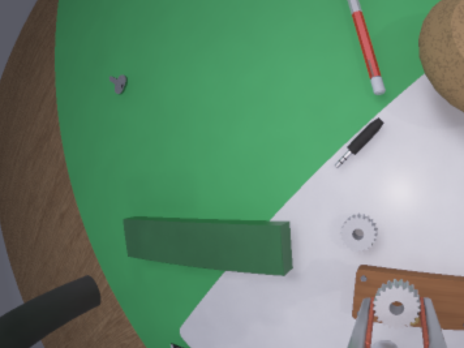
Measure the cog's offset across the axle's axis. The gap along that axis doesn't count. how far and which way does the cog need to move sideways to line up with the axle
7 mm right

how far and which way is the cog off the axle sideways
7 mm left

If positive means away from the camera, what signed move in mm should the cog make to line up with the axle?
+17 mm

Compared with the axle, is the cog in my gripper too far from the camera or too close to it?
It's too close to the camera.
